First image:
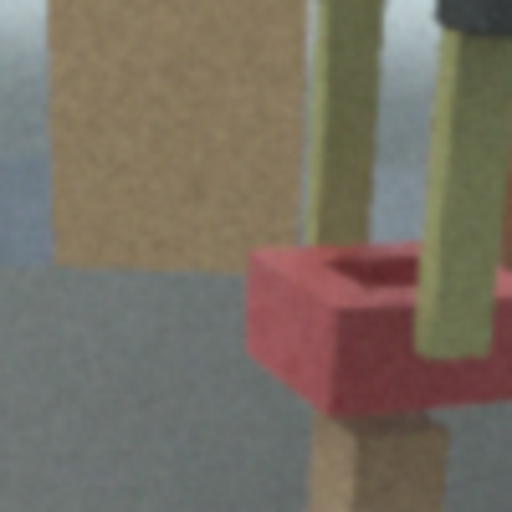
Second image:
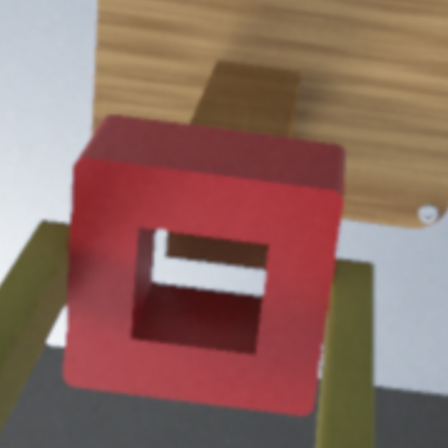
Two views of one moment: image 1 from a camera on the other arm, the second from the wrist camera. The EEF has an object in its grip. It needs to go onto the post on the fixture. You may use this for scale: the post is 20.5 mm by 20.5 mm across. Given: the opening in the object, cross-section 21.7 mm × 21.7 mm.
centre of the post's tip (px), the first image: [381, 417]
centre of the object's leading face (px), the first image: [385, 373]
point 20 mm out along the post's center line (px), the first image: [388, 319]
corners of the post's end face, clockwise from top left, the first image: [314, 405], [404, 397], [450, 429], [356, 439]
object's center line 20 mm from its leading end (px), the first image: [393, 272]
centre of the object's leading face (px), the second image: [214, 237]
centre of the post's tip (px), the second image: [220, 218]
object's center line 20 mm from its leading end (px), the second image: [198, 291]
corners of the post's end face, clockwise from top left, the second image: [172, 162], [279, 177], [267, 271], [164, 257]
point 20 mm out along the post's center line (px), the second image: [206, 267]
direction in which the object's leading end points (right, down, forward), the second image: [0.02, -0.38, 0.92]
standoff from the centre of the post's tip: 9.0 mm
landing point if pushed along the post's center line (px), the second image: [220, 216]
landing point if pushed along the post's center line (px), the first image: [382, 417]
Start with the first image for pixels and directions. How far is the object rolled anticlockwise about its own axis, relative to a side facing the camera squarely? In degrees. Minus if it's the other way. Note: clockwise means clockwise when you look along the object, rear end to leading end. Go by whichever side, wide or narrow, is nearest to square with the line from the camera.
27
